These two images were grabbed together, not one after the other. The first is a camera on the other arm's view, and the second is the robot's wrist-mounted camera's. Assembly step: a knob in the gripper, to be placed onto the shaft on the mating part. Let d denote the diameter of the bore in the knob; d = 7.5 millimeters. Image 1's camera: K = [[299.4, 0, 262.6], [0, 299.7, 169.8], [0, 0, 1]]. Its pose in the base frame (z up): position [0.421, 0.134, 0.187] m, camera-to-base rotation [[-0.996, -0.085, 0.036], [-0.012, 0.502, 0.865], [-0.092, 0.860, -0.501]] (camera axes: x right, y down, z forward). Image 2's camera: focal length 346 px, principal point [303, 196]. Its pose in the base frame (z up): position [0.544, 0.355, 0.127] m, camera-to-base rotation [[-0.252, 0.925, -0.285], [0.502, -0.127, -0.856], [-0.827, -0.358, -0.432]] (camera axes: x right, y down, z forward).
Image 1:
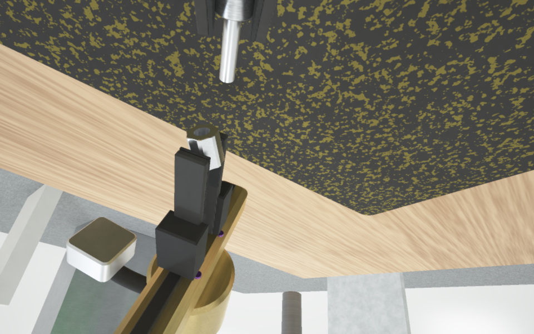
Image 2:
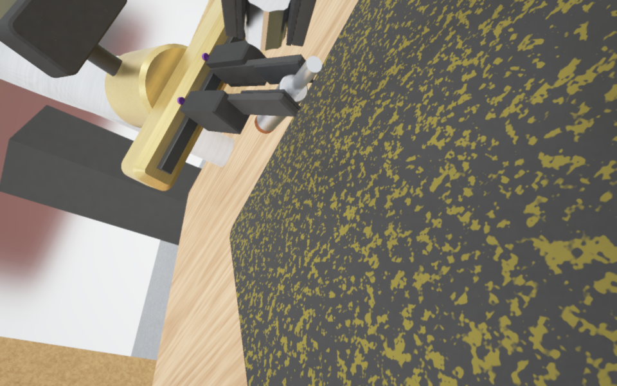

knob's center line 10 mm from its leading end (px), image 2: [267, 12]
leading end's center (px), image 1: [201, 131]
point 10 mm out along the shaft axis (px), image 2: [322, 54]
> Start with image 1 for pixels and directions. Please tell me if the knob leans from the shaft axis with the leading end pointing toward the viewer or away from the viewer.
away
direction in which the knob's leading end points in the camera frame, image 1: [-0.09, -0.79, -0.60]
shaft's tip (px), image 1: [226, 78]
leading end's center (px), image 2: [264, 35]
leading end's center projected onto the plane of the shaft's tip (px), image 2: [257, 52]
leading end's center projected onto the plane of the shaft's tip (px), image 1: [202, 107]
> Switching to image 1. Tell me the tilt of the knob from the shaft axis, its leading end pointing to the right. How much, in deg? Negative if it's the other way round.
-14
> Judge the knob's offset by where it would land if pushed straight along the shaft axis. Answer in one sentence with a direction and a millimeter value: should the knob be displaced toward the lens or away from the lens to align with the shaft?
It should be displaced 22.8 mm away from the lens.
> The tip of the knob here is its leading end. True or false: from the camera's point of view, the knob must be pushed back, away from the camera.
True
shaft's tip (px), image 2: [314, 64]
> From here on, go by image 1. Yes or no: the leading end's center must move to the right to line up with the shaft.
yes
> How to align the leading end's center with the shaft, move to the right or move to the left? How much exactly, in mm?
right, 9.7 mm
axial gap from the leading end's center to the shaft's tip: 14.3 mm
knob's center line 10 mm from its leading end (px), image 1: [206, 149]
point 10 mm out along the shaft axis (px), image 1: [225, 95]
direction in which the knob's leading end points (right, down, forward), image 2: [-0.19, 0.37, 0.91]
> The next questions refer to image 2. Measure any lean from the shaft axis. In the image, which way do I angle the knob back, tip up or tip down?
Tip up
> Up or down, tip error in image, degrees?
Down 19°
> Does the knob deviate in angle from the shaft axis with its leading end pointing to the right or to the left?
right
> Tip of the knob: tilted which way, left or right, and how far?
6° to the right
